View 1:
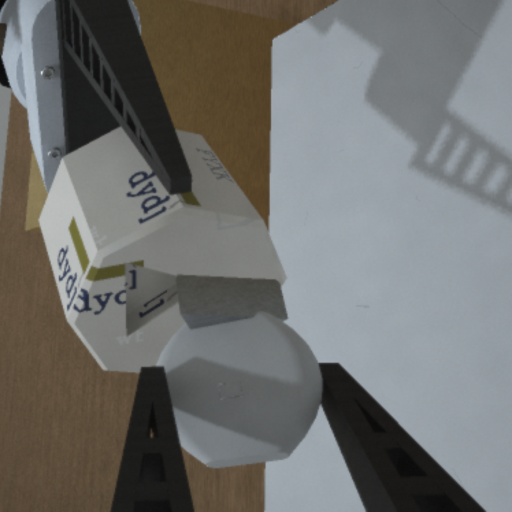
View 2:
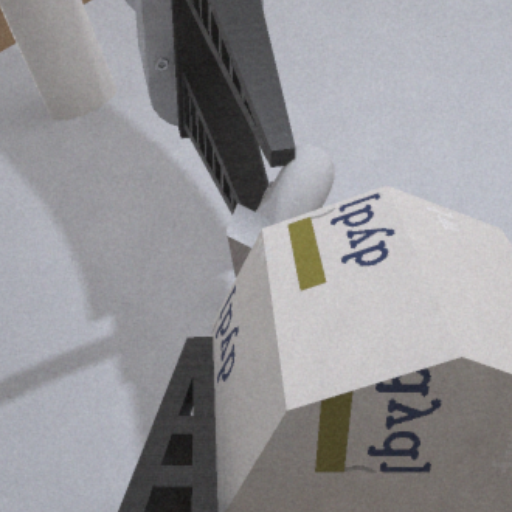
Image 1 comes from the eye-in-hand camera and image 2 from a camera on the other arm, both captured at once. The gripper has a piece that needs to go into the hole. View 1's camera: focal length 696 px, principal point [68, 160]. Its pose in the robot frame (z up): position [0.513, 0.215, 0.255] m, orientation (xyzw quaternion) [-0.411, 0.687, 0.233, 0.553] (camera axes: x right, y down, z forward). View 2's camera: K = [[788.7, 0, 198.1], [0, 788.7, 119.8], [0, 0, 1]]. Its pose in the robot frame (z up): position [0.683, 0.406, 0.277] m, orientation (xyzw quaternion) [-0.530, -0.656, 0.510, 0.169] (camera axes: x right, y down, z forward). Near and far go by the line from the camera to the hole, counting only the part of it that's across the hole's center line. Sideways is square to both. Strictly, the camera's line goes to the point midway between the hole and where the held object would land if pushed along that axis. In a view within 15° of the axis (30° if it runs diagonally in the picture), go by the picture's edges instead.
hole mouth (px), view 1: [154, 295]
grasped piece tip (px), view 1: [218, 291]
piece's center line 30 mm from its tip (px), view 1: [242, 433]
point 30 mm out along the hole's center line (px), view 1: [198, 394]
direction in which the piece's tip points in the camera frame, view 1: [-0.01, -0.77, 0.63]
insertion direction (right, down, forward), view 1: [-0.20, -0.52, 0.83]
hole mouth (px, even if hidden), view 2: [349, 287]
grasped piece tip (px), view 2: [263, 277]
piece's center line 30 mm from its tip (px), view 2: [295, 183]
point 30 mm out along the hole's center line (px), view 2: [324, 202]
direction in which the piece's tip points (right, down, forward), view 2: [-0.30, 0.57, -0.76]
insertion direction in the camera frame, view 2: [0.00, 0.42, -0.91]
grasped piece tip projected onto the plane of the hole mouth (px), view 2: [270, 329]
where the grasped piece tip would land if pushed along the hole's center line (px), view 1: [192, 245]
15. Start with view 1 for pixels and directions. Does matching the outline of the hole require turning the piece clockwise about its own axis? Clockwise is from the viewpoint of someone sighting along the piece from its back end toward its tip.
yes
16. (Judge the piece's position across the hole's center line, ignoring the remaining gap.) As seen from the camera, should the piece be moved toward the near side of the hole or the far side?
far
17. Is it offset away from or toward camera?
Toward
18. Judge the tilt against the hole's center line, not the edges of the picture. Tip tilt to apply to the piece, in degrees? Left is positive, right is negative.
+17°
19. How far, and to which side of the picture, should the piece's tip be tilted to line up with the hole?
17° to the left
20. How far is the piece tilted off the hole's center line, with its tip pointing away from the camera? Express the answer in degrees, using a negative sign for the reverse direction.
-13
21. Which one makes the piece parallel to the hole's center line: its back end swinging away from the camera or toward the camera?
toward
